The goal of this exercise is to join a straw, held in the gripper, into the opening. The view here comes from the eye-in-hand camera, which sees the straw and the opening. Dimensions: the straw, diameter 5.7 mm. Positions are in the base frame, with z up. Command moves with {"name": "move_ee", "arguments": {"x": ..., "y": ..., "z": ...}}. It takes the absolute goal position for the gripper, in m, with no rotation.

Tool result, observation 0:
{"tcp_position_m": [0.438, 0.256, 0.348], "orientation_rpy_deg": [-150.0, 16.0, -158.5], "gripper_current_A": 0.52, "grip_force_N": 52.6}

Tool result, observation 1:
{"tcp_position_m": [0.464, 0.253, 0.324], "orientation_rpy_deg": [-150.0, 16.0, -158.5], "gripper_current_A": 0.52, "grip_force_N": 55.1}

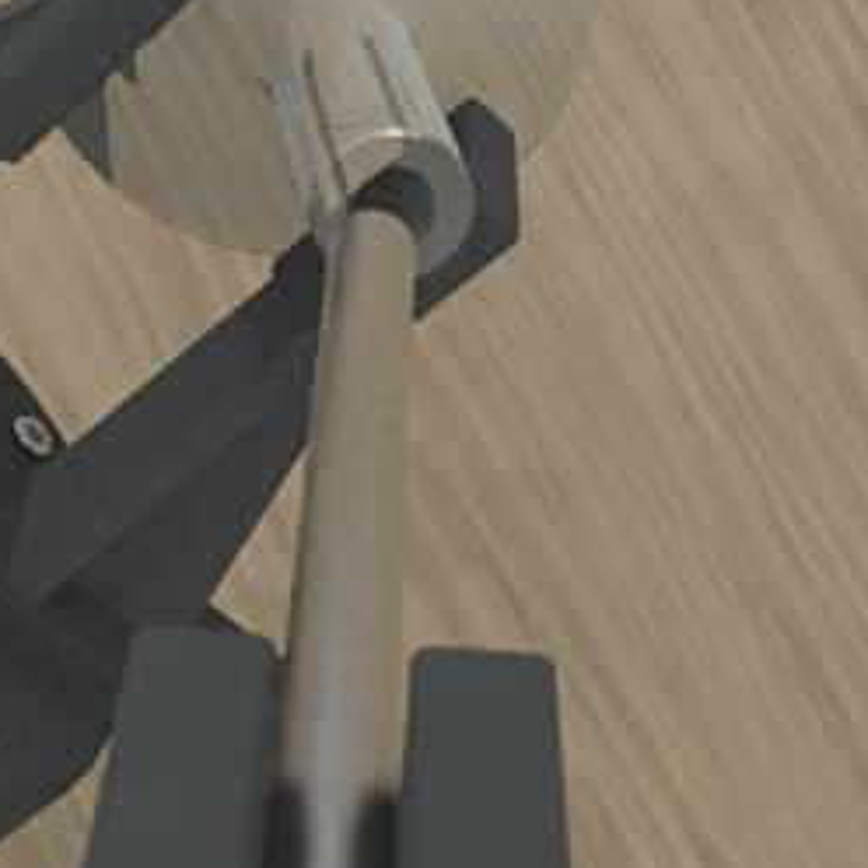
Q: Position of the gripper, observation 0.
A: [0.438, 0.256, 0.348]
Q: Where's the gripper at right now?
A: [0.464, 0.253, 0.324]
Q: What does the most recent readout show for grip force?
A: 55.1 N
